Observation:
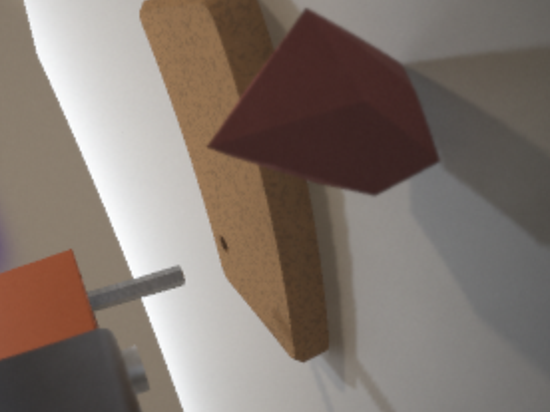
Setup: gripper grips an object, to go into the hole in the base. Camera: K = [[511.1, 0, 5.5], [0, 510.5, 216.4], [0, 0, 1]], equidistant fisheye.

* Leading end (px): [182, 274]
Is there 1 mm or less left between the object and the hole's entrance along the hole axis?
No
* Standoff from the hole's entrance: 11.7 mm
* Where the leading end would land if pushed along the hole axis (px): [231, 252]
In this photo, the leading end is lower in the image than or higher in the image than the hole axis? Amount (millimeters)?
2.3 mm lower
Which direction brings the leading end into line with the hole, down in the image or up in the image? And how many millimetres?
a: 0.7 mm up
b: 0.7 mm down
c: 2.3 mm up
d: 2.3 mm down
c
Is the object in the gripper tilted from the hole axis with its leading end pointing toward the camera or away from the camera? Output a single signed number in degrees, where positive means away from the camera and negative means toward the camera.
1.4
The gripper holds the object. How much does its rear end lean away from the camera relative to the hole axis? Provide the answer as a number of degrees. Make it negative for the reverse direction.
-1.4
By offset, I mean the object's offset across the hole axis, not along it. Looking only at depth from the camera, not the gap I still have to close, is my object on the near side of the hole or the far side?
It's on the near side.
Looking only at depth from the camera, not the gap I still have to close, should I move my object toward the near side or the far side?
Toward the far side.
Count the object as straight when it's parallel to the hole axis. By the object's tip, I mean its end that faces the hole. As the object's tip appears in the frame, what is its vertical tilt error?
Tip tilted down
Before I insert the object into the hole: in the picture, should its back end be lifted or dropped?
Dropped
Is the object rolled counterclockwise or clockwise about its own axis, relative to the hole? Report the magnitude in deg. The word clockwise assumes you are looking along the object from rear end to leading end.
Hard to tell from this view: probably between 26.0° clockwise and 19.0° counterclockwise. A closer look or another angle would help.
